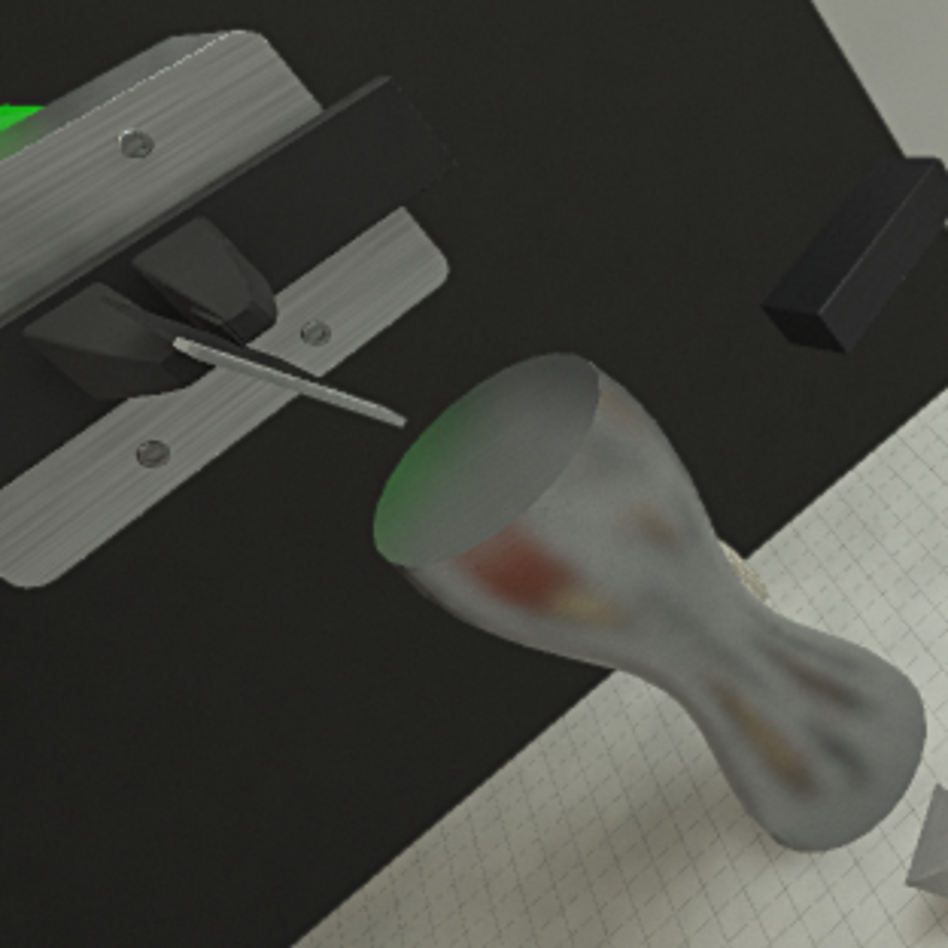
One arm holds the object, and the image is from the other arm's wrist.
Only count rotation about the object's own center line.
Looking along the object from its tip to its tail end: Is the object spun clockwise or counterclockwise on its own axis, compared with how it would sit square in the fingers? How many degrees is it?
26° counterclockwise

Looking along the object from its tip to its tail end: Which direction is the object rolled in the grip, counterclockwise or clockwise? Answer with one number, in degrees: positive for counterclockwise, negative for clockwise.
+26

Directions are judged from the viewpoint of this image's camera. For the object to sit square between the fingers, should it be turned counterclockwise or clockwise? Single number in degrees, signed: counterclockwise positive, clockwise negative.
-26

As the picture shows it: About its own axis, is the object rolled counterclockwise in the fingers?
yes

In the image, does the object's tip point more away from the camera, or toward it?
toward
